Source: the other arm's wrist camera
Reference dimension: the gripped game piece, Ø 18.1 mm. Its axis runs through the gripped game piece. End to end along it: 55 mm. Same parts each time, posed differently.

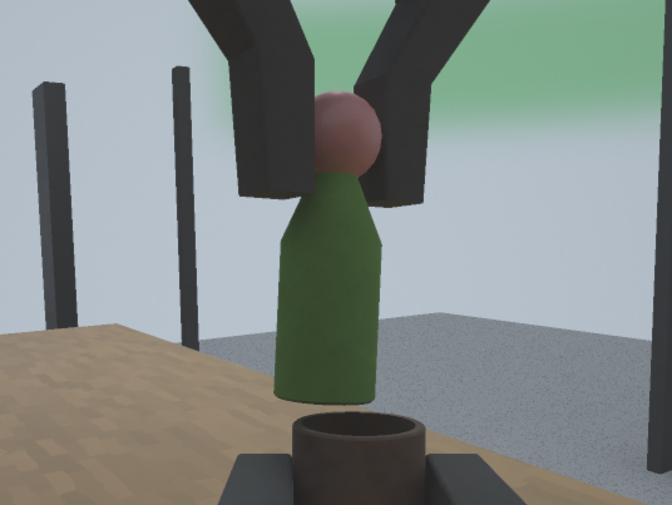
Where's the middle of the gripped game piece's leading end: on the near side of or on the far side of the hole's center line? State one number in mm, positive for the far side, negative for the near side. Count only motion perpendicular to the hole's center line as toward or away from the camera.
+2.7
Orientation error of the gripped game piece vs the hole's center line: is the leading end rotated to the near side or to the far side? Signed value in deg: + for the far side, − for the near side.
-2
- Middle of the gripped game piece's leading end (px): (323, 398)
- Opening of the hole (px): (358, 423)
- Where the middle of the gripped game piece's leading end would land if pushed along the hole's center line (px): (323, 419)

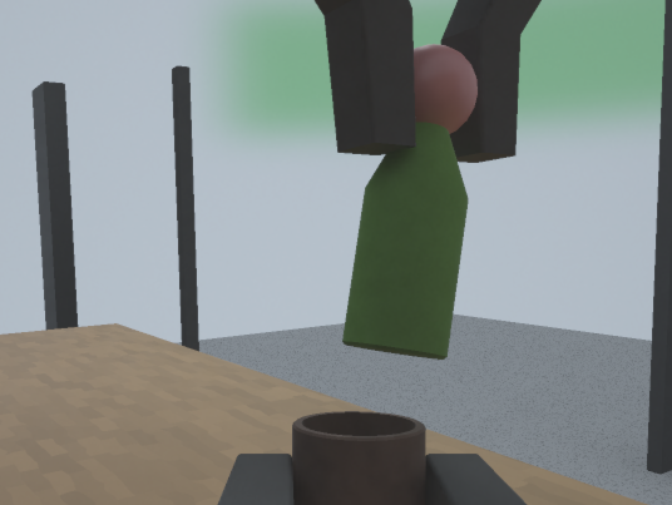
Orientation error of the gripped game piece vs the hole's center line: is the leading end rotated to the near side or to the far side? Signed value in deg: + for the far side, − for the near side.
-7
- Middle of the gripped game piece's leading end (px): (393, 352)
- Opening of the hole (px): (358, 423)
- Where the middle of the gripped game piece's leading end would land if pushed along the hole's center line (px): (393, 423)

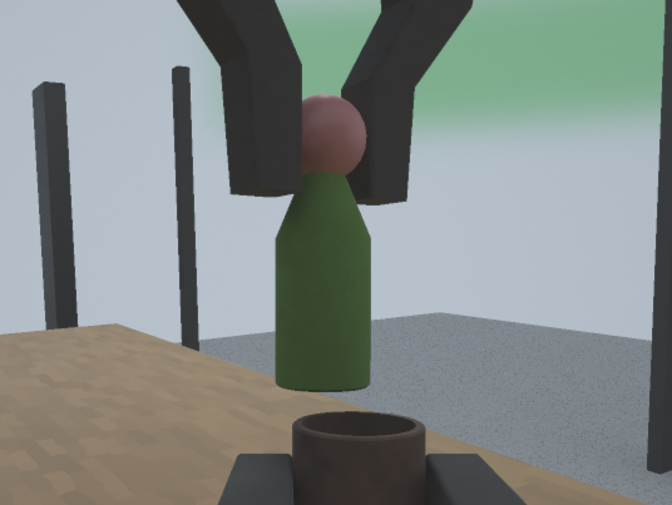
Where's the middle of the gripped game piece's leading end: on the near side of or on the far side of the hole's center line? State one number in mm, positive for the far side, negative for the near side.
+10.8
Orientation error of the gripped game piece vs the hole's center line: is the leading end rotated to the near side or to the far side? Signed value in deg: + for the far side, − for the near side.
0
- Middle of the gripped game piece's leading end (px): (322, 385)
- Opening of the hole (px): (358, 423)
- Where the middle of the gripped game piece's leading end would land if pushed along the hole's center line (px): (322, 411)
